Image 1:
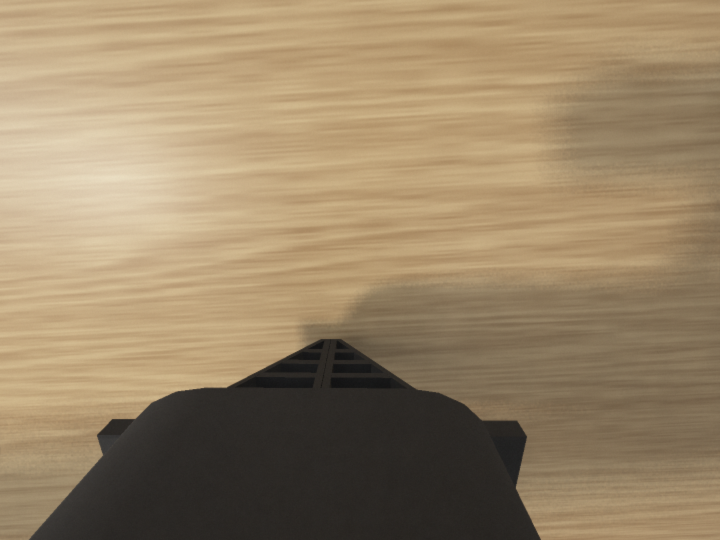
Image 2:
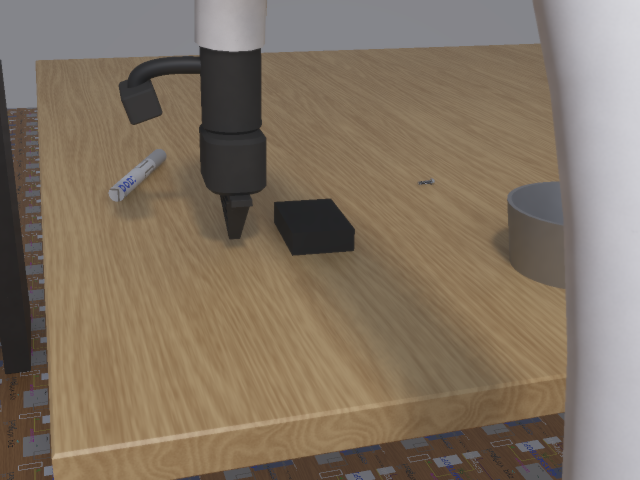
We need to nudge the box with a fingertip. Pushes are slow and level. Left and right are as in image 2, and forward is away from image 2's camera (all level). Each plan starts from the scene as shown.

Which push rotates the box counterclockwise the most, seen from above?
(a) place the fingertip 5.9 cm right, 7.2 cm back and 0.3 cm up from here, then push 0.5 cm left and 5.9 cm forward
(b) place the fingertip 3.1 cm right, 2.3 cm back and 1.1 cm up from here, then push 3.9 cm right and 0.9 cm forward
(b)
